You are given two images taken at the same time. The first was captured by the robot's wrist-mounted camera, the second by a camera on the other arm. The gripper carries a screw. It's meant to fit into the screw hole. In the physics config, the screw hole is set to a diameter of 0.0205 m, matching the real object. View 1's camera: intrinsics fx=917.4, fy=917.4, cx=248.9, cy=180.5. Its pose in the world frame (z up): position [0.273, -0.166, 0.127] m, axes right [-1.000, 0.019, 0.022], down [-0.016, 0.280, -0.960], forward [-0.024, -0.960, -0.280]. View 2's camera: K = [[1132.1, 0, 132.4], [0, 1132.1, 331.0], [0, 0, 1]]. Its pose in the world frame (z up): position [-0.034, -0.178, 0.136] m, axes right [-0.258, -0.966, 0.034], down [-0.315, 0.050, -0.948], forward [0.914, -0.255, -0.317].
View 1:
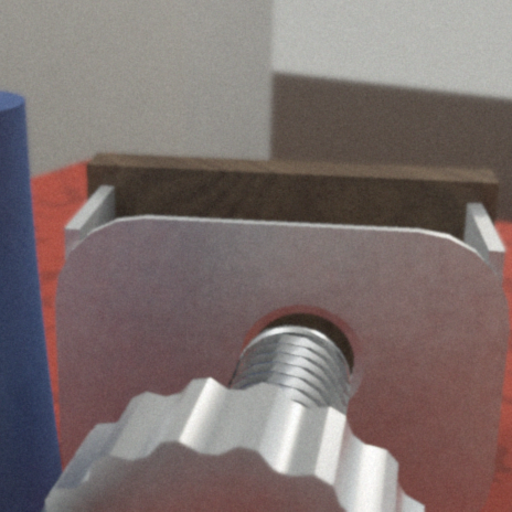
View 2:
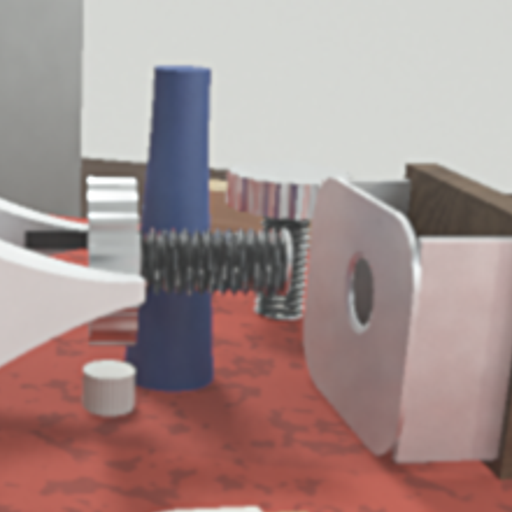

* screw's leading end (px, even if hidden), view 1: (294, 376)
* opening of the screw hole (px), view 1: (302, 362)
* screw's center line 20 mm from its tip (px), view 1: (274, 441)
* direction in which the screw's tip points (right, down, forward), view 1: [0.20, -0.29, 0.94]
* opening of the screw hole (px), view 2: (359, 292)
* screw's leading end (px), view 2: (286, 262)
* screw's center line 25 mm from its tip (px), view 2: (201, 262)
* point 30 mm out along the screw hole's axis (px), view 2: (260, 293)
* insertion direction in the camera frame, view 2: [0.99, -0.02, 0.15]
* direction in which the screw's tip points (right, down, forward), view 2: [1.00, 0.00, 0.05]
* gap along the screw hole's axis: 23 mm
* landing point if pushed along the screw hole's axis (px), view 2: (361, 262)
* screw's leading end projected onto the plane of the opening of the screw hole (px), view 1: (299, 320)
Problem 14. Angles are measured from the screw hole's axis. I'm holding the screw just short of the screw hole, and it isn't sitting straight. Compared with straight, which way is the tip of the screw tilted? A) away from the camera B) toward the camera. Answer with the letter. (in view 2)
B
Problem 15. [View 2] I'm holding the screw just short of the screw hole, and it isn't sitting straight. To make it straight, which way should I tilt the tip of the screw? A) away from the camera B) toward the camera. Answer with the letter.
A
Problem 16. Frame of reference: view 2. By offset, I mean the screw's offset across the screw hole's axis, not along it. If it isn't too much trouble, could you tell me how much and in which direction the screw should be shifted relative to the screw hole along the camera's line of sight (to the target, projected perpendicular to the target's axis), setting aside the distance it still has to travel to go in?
2 mm away from the camera
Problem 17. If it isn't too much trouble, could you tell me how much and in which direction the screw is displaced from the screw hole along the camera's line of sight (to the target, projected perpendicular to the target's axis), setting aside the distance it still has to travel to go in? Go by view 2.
2 mm toward the camera
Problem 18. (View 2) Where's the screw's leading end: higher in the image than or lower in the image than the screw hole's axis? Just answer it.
higher
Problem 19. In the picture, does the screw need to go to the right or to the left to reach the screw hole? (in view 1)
It needs to go to the right.
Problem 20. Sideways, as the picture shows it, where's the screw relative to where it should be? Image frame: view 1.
Too far left
